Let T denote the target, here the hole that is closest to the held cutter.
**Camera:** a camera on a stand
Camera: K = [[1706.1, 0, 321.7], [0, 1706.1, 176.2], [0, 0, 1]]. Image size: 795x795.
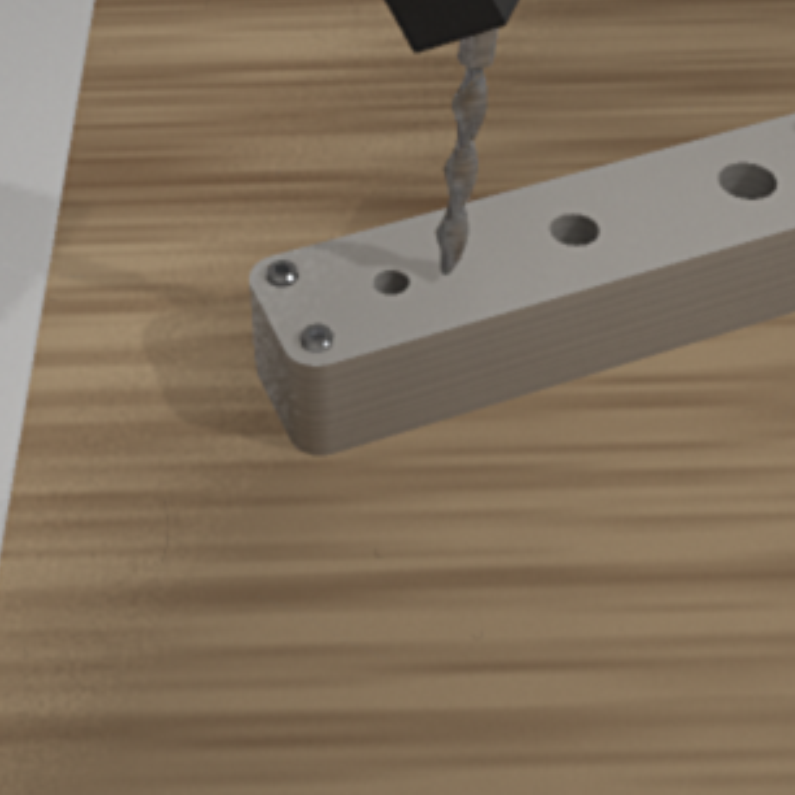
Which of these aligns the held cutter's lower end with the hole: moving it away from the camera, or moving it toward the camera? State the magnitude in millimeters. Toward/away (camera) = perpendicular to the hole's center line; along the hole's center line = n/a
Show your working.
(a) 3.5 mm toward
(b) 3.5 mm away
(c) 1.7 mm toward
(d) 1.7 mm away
Leading end at [447, 264], hole at [390, 281]
Gap along the axis ≈ 2.4 mm
Pushed straight in, it lands at [447, 275]
Its miss has a component of 7.1 px away from the camera
Scale that way ≈ 4.09 px/mm
Offset = 7.1 / 4.09 = 1.7 mm
Final answer: c
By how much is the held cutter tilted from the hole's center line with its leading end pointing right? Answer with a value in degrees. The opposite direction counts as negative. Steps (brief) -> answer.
Leading end at [447, 264]
30 mm back along its center line: [466, 124]
If it were straight, that would be at [451, 120]
The difference has a component of 15.2 px right
At about 6.52 px/mm, that's 15.2 / 6.52 = 2.3 mm
Its back end leans asin(2.3 / 30) = 4° that way, so its leading end points left
Final answer: -4
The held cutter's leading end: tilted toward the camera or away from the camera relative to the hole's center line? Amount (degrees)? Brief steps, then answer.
If it were straight, the held cutter would be seen about 48° from end-on
It's seen about 46° from end-on
Its back end leans 48 - 46 = 2° toward the camera, so its leading end points away from the camera
Final answer: 2° away
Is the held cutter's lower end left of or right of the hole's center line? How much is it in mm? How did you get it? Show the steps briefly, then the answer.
Leading end at [447, 264], hole at [390, 281]
Gap along the axis ≈ 2.4 mm
Pushed straight in, it lands at [447, 275]
Its miss has a component of 56.6 px right
Scale that way ≈ 6.04 px/mm
Offset = 56.6 / 6.04 = 9.4 mm
Final answer: 9.4 mm right
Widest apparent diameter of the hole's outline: 37 px
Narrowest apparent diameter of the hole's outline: 25 px
